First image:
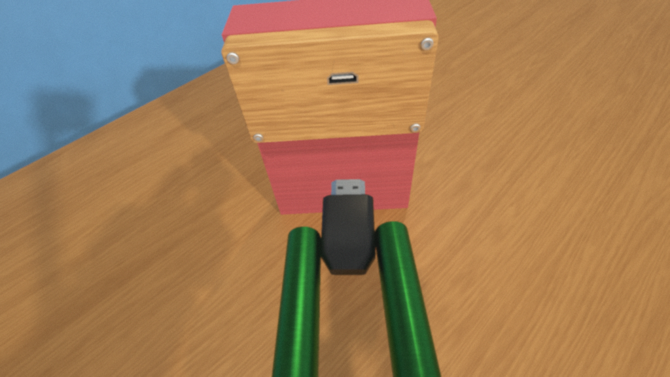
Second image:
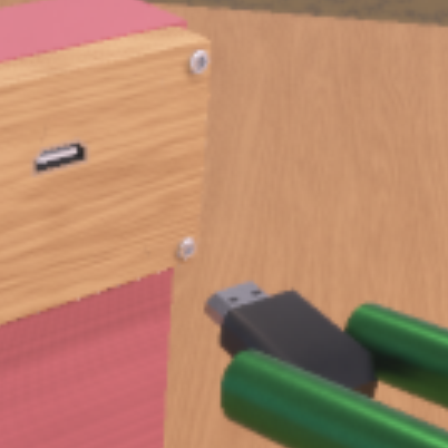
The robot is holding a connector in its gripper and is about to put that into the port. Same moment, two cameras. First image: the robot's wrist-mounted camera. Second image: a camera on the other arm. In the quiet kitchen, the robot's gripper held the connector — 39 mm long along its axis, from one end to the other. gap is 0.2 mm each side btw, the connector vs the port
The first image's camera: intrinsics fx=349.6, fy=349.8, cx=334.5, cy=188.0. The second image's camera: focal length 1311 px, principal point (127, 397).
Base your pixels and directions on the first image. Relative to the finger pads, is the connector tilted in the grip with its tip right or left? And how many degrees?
Right, 3°
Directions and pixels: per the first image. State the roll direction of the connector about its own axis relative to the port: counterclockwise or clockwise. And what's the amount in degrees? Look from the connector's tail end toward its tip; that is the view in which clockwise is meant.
0°
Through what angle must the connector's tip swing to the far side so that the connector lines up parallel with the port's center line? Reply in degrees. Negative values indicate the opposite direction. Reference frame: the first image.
+7
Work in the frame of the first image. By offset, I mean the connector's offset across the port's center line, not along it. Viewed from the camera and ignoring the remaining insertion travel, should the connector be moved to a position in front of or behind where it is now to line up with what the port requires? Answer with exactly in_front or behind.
in_front
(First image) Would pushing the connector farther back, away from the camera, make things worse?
Yes
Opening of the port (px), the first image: (342, 78)
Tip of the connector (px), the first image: (348, 181)
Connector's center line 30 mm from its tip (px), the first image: (348, 248)
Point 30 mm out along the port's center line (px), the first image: (344, 115)
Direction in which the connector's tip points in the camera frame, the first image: [0.02, -0.85, 0.53]
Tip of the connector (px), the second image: (230, 294)
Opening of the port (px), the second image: (60, 156)
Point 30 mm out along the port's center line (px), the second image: (135, 201)
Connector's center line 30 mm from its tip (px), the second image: (321, 374)
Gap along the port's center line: 63.9 mm
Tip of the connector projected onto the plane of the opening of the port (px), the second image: (60, 188)
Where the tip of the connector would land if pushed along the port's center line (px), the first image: (343, 91)
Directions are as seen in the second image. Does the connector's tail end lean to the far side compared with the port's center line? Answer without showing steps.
Yes
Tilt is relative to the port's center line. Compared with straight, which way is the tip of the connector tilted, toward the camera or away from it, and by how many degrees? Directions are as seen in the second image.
Toward the camera, 3°
